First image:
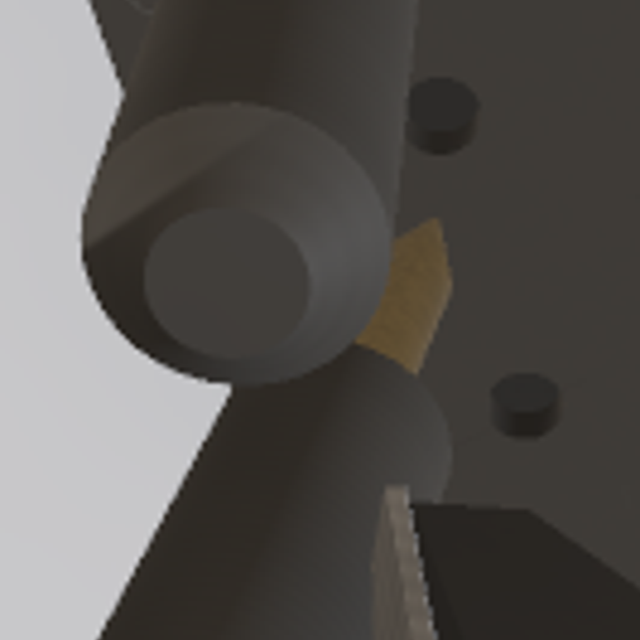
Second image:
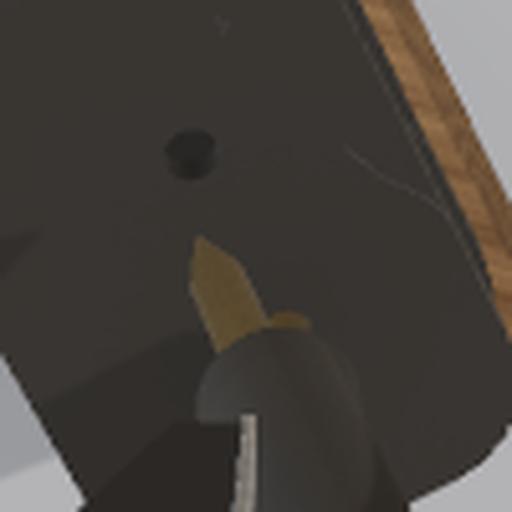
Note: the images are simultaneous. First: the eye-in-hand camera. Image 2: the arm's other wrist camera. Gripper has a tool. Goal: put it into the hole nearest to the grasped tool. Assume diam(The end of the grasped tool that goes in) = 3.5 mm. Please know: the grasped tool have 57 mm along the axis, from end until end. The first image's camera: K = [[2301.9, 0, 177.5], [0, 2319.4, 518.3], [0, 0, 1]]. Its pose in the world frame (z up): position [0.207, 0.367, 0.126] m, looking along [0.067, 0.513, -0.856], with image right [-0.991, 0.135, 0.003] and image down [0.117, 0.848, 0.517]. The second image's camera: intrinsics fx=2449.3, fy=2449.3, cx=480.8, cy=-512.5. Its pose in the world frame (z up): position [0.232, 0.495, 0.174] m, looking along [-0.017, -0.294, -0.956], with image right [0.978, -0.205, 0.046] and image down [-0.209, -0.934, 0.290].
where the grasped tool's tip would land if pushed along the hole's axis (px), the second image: [189, 155]
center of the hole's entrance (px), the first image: [439, 116]
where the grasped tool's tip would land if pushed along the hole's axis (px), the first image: [441, 116]
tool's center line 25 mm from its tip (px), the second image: [300, 464]
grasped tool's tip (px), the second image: [199, 240]
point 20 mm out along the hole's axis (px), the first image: [424, 327]
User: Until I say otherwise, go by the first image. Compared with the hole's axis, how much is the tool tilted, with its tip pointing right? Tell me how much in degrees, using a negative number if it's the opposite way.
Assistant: 9.5
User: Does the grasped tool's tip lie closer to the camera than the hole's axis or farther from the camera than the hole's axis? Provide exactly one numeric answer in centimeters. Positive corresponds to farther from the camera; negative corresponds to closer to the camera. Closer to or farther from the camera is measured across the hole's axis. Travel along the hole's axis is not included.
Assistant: 0.00
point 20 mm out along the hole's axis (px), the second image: [209, 318]
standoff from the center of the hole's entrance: 1.10 cm
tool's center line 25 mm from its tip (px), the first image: [286, 551]
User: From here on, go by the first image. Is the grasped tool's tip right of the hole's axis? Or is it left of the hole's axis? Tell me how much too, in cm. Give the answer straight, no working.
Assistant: right, 0.01 cm
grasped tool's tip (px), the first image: [434, 223]
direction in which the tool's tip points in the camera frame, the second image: [-0.33, -0.21, 0.92]
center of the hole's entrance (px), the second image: [191, 155]
